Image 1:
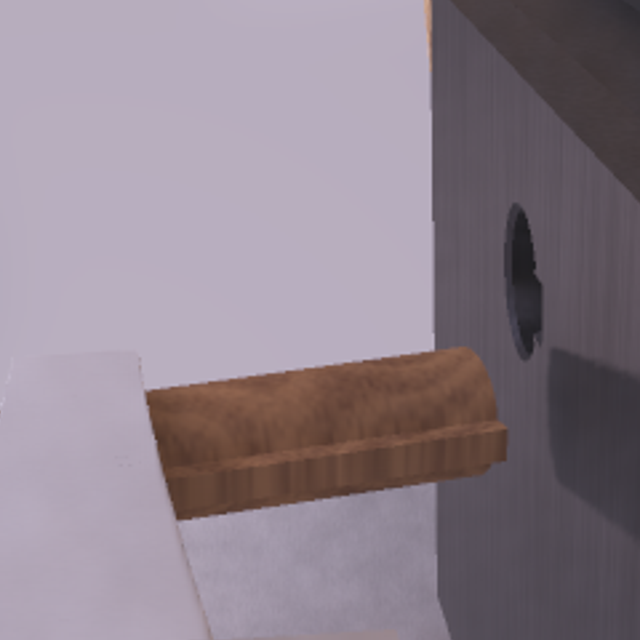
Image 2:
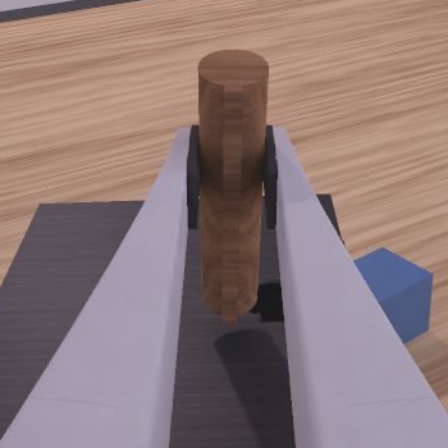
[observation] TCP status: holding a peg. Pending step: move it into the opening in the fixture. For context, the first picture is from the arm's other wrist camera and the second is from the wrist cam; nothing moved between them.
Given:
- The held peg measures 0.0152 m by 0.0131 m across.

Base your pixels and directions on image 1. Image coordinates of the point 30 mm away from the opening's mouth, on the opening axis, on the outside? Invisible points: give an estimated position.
(226, 310)
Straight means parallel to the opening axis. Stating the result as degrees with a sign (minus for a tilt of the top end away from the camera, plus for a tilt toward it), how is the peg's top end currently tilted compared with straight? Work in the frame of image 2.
+14°
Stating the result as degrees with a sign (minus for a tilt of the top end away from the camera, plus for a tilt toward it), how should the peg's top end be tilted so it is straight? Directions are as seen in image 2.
-14°
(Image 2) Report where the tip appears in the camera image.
(229, 295)
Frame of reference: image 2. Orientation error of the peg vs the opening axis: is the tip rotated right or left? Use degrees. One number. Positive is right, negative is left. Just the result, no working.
-3
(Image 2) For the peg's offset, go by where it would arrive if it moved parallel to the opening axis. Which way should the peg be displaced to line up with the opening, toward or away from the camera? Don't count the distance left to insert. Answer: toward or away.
away
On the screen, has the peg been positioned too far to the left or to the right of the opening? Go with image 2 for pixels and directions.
It has been positioned too far to the left.
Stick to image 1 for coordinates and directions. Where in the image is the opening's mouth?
(520, 282)
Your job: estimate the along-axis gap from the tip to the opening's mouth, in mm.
6.6 mm
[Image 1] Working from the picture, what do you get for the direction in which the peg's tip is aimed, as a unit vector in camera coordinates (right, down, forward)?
[0.98, -0.15, 0.16]
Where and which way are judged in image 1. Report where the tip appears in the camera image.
(469, 411)
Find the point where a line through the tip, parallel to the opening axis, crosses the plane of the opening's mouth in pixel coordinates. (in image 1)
(536, 405)
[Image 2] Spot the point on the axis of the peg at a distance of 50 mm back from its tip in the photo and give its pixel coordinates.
(232, 119)
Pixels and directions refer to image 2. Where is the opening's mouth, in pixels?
(271, 297)
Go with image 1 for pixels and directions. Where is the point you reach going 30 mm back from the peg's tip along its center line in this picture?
(182, 453)
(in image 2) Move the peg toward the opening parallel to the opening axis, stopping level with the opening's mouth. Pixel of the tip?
(230, 318)
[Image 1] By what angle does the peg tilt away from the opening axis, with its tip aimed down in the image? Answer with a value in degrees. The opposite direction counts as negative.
-2
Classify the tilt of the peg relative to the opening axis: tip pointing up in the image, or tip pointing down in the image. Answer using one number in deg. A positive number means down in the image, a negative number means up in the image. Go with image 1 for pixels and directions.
-2
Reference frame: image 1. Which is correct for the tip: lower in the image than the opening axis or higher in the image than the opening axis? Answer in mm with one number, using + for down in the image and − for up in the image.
12.5
